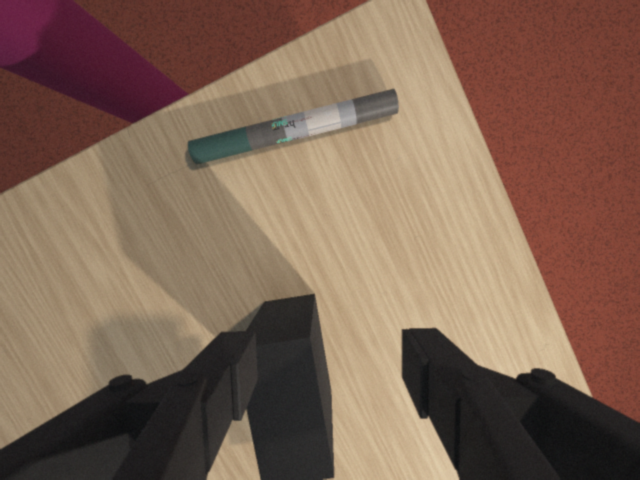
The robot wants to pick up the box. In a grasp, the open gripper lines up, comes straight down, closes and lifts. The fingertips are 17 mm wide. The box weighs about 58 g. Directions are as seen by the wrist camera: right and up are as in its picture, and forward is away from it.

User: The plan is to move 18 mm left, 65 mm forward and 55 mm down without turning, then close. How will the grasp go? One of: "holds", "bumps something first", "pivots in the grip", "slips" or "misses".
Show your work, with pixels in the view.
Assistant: Open fingertips: [247, 414] and [336, 413]
Their height above the table: 70 mm
Way in: clear.
The fingers overlap it by 9 mm from their tips.
Width at the pads: 40 mm
Once gripped, the pads press on it about 5° from head-on.
Weight: about 58 g
Center of mass: [293, 374], 6 mm horizontally from the middle of where it's gripped
The pads can hold that.
Answer: holds

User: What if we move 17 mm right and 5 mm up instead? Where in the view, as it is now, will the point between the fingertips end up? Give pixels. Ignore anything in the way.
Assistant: [380, 339]

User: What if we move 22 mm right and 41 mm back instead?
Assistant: [438, 423]

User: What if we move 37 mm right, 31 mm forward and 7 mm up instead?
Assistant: [413, 312]

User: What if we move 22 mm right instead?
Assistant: [394, 354]
